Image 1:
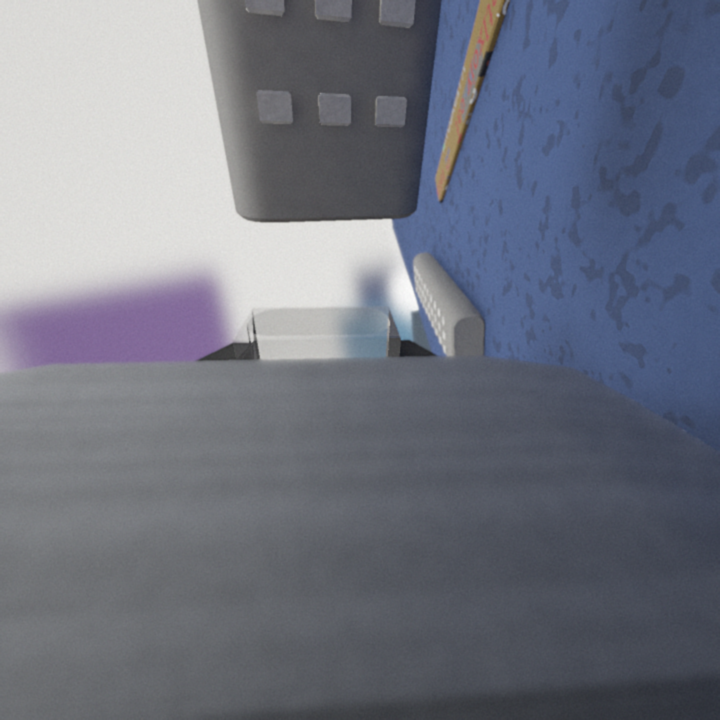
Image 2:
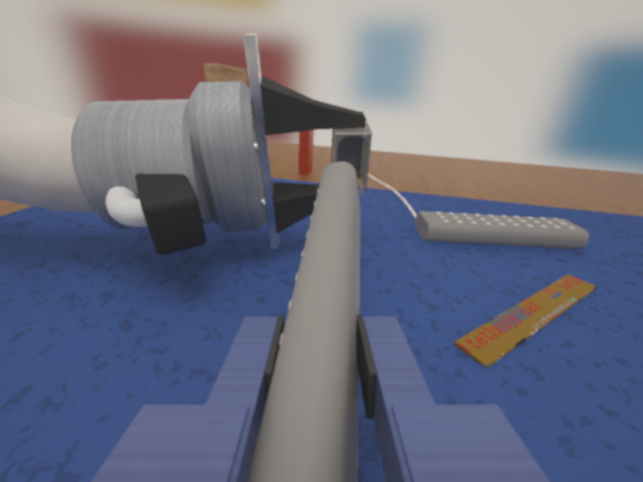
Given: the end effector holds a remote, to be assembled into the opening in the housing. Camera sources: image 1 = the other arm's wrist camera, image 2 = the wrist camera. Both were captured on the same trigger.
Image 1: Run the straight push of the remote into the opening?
No. Swing the remote's back end 6° away from the camera, pivoting on its leading end. Turn it 10° clockwise, as seen from its back end. Move the remote 3.2 mm left and 7.3 mm away from the camera. Then slide it straight in.
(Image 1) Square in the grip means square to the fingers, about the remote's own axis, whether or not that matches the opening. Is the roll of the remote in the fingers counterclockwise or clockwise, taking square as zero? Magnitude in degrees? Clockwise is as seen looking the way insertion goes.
counterclockwise, 10°
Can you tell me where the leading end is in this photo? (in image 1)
[328, 212]
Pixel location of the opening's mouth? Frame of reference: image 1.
[319, 320]
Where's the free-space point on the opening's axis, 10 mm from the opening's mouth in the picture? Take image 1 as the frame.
[317, 284]
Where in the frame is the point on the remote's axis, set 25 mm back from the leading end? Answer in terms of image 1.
[324, 50]
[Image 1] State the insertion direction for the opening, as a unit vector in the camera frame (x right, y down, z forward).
[-0.01, 0.87, 0.50]
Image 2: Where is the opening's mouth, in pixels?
[351, 166]
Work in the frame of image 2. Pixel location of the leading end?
[342, 193]
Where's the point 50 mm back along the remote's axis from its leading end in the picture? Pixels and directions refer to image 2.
[335, 250]
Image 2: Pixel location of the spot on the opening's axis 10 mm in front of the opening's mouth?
[352, 173]
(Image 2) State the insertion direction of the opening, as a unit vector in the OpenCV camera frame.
[0.00, -0.61, 0.79]
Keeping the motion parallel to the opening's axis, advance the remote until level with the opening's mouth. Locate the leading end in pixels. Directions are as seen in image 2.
[339, 172]
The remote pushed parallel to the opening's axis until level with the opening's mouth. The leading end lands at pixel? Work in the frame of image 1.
[332, 331]
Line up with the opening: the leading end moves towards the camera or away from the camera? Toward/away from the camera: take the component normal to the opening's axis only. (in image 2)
towards
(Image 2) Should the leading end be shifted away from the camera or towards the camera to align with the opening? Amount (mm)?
towards, 2.1 mm
